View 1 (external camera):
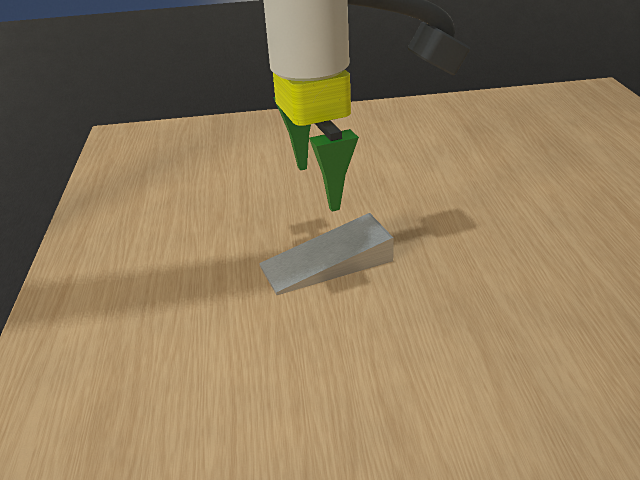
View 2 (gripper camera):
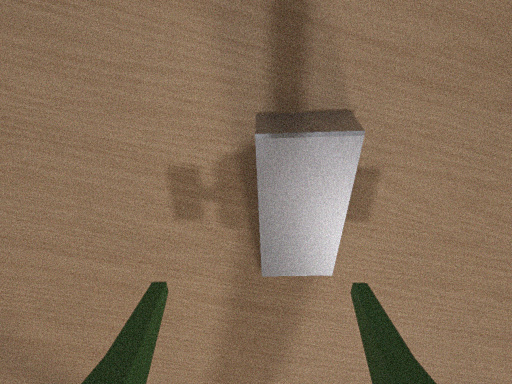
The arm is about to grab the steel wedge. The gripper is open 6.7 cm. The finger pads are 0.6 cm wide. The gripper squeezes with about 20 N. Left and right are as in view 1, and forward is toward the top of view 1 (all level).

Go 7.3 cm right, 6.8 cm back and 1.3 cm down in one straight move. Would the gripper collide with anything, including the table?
No.
